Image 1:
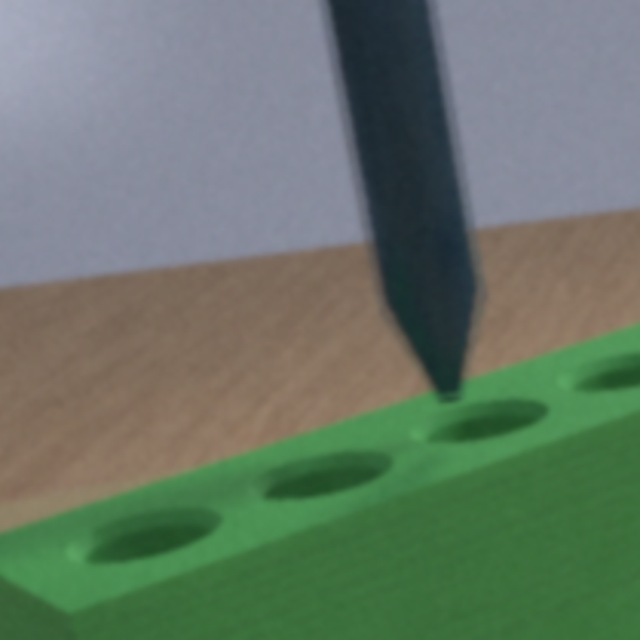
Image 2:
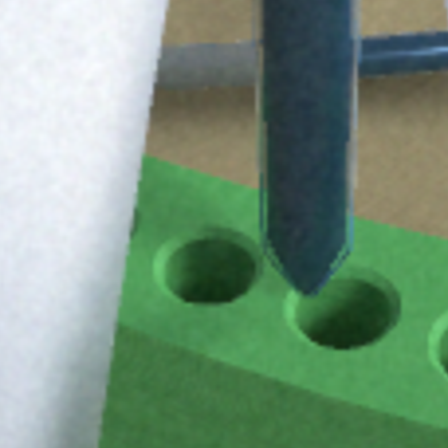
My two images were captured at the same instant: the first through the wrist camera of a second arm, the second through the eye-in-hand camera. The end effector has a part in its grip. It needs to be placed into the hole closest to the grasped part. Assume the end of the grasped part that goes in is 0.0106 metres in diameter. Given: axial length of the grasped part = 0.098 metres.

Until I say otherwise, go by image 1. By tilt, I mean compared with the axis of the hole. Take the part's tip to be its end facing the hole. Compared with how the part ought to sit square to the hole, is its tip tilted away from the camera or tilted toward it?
Toward it

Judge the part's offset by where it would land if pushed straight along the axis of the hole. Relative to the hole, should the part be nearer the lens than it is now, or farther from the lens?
Farther

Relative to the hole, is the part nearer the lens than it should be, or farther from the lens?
Nearer

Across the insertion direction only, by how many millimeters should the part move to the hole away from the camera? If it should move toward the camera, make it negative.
+3.5 mm

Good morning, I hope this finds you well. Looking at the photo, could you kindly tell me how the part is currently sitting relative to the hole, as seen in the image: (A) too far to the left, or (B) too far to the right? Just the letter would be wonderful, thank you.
A
